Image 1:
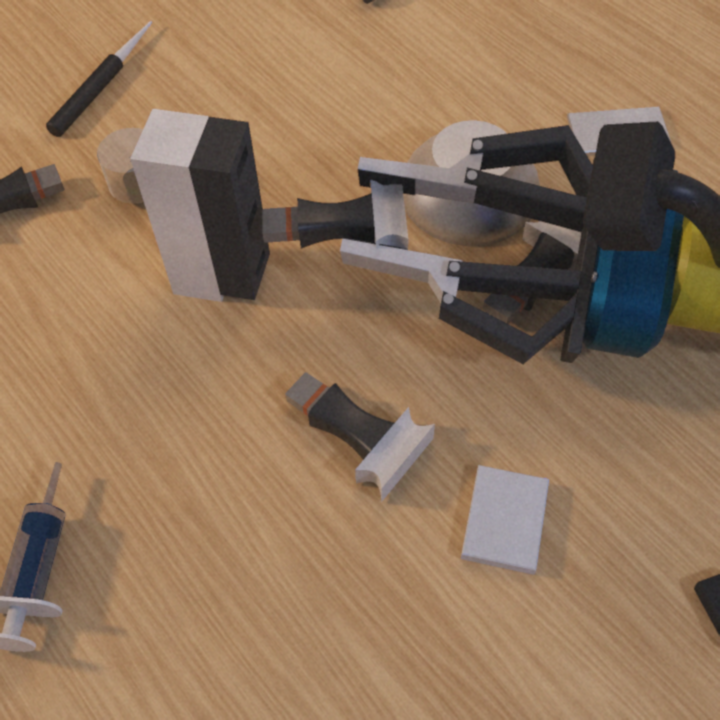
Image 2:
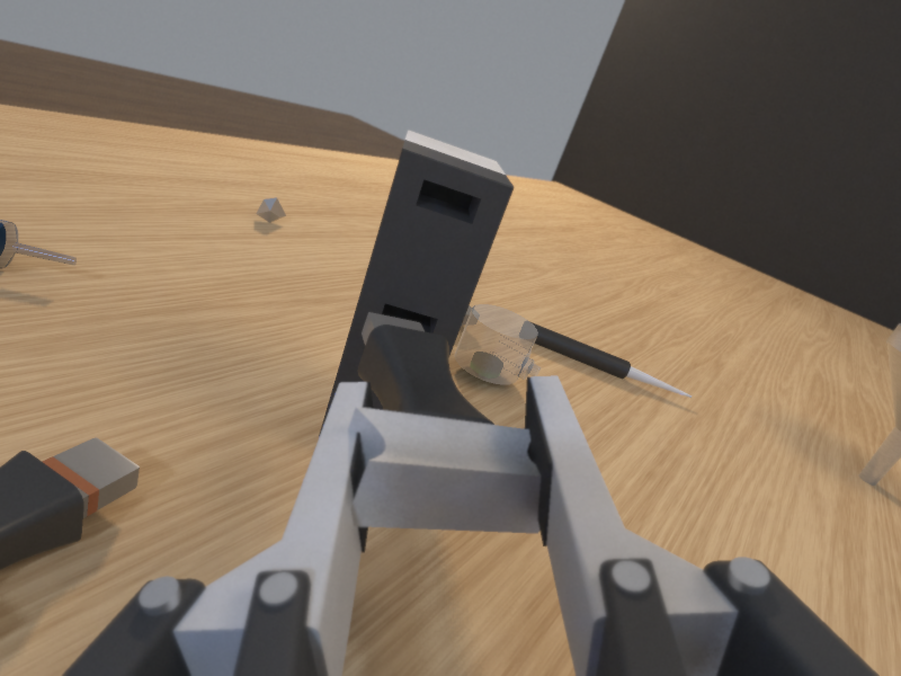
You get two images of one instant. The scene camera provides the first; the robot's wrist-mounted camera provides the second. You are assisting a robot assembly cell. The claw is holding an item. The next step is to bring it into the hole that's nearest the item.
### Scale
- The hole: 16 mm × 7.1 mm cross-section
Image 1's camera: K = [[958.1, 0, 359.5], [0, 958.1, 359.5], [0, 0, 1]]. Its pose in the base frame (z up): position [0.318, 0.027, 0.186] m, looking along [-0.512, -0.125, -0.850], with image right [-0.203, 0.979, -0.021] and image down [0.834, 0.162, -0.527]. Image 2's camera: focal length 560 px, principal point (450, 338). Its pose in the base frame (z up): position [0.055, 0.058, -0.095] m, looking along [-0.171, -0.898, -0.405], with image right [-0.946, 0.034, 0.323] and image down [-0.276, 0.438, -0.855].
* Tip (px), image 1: (263, 225)
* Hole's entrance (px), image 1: (252, 215)
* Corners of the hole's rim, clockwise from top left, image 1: (255, 198), (257, 208), (248, 233), (246, 223)
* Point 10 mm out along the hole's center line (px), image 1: (272, 218)
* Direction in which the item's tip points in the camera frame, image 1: [-1.00, 0.07, -0.01]
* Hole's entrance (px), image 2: (408, 322)
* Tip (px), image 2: (390, 326)
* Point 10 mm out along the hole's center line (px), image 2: (406, 337)
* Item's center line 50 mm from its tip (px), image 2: (438, 442)
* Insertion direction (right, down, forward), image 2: [-0.03, -0.44, 0.90]
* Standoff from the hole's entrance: 6.6 mm
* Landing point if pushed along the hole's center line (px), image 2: (392, 317)
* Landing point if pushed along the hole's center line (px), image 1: (249, 223)
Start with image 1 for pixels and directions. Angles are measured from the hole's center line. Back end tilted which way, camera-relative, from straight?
Away from the camera.
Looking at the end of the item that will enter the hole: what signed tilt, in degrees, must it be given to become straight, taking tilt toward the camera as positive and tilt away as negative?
-9.4°
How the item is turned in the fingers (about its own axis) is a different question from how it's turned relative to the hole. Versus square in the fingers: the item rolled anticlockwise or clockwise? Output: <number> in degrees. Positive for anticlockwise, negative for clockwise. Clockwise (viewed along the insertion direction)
-22.8
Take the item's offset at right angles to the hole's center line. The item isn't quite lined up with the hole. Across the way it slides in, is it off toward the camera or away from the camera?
toward
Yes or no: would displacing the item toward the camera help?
No
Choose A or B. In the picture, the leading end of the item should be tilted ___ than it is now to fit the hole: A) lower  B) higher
B
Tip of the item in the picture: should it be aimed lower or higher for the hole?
higher
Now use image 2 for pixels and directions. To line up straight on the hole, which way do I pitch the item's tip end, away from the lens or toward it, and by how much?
Away from the lens, 2.6°
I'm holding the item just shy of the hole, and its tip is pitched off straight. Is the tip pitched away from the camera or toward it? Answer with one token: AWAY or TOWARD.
TOWARD
